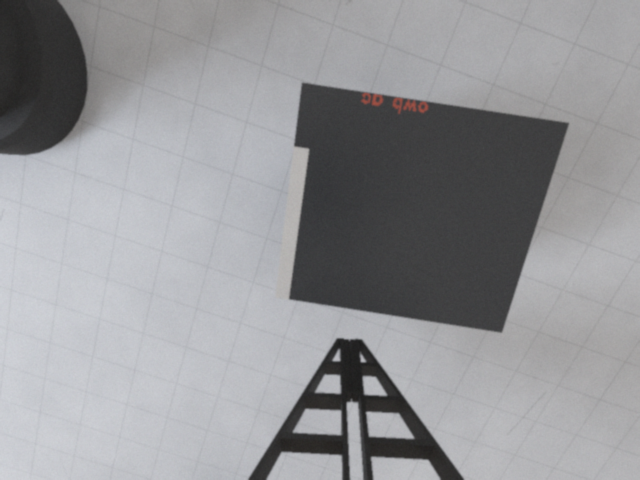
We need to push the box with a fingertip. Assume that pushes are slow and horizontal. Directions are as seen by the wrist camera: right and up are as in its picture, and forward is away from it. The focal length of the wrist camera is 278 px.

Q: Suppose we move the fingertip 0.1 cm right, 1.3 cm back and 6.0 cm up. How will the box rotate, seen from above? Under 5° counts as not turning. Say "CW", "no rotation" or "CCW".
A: CW
